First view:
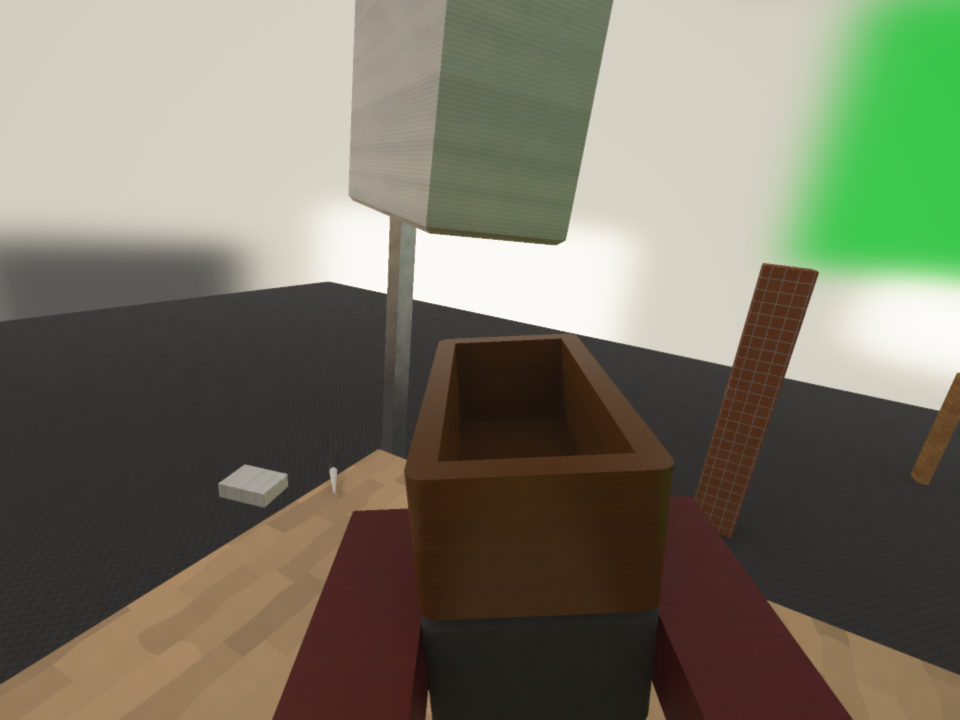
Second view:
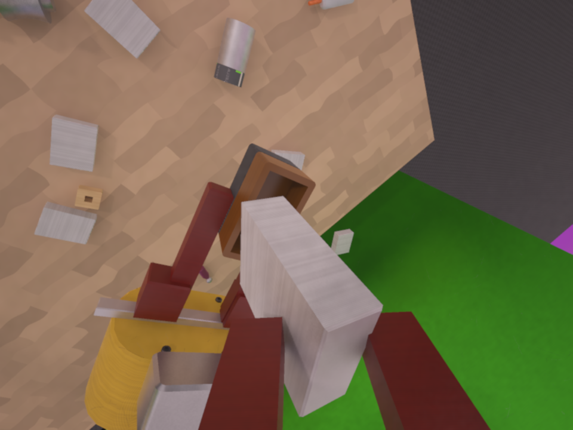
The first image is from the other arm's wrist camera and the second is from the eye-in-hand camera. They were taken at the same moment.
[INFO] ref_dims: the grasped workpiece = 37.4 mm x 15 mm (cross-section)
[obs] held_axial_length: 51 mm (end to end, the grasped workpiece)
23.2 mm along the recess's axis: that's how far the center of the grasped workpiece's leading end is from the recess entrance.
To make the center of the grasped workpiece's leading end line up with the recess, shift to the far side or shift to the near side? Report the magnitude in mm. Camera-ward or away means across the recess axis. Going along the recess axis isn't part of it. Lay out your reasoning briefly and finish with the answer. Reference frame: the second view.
The second view: leading end at (259, 241), recess at (268, 219)
The first view: leading end at (433, 218), recess at (518, 381)
Let g be the gap along the axis, d the offset away from the second view's camera, and s the offset to the right in the second view
s ≈ -7.4 mm
In the second view it looks 5.6 mm out along the axis: 0.52 g + 0.85 d + 0.05 s = 5.6
In the first view it looks 21.1 mm out along the axis: 0.93 g - 0.22 d + 0.29 s = 21.1
Solving: g = 23.3 mm, d = -7.2 mm
Final answer: 7.2 mm to the far side

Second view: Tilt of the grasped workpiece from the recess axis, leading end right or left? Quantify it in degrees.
6° left

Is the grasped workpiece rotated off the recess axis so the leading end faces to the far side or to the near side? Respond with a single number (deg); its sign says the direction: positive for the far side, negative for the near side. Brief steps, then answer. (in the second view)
If it were straight, the grasped workpiece would be seen about 35° from end-on
It's seen about 44° from end-on
Its back end leans 44 - 35 = 9° to the far side, so its leading end points to the near side
Final answer: -9

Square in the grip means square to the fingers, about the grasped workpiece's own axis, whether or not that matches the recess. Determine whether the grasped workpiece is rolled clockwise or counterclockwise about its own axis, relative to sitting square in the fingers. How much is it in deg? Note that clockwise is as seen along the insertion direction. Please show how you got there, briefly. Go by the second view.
Across its leading end, its midline runs from (241, 245) to (276, 238)
Square in the fingers, that would run from (242, 248) to (276, 235)
So it's rolled about 11° clockwise
Final answer: 11° clockwise

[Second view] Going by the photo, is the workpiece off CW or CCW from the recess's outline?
It's off 25° CCW.

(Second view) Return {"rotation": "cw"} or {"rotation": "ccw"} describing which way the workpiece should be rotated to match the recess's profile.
{"rotation": "cw"}
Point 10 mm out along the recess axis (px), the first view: (516, 314)
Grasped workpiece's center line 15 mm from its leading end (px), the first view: (447, 86)
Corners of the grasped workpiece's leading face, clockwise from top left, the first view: (353, 200), (436, 210), (555, 245), (429, 233)
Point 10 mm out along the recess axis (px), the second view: (274, 230)
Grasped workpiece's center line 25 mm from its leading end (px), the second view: (289, 290)
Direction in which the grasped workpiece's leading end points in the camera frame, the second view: [-0.44, -0.52, 0.73]
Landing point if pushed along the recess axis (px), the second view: (247, 214)
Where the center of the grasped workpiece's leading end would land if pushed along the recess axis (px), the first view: (446, 386)

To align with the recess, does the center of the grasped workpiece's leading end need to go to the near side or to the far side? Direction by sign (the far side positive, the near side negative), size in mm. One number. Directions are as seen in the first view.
0.6
